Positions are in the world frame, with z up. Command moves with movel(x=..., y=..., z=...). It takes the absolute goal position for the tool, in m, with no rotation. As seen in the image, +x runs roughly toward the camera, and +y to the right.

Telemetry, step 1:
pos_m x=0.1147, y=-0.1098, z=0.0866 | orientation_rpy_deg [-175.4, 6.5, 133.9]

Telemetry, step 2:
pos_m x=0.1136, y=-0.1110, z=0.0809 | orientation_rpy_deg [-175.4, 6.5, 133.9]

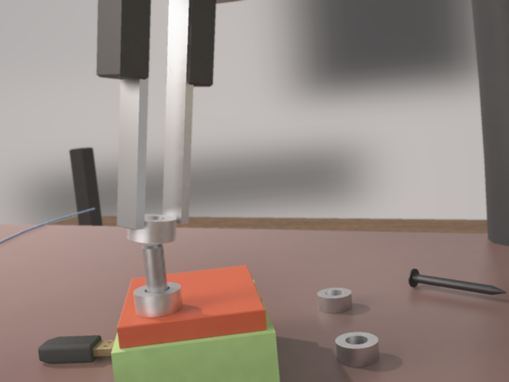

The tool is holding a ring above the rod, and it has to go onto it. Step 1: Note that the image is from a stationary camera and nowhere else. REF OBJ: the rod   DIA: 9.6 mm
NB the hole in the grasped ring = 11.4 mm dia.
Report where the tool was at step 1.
x=0.1147, y=-0.1098, z=0.0866

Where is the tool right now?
x=0.1136, y=-0.1110, z=0.0809
